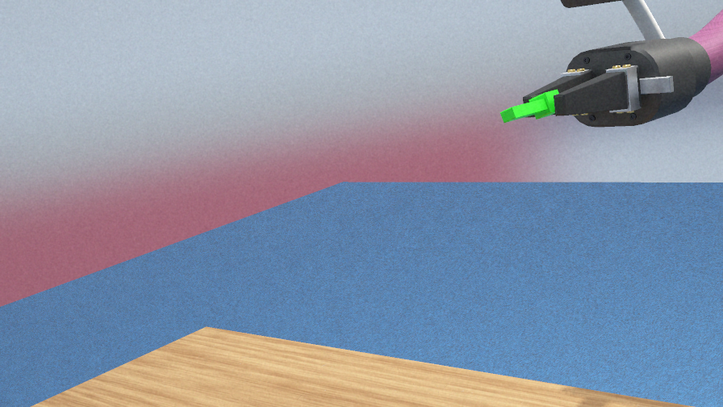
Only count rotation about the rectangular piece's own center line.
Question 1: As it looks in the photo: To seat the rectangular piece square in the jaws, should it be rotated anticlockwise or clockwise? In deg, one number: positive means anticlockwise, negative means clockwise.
-18
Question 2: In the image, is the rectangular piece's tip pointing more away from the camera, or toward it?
toward
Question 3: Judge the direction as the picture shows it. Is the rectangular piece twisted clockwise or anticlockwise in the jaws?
anticlockwise
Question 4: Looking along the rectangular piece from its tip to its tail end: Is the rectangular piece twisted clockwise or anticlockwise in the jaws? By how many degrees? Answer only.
anticlockwise, 18°
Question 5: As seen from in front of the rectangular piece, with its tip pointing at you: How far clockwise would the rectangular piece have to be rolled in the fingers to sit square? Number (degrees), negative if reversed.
18
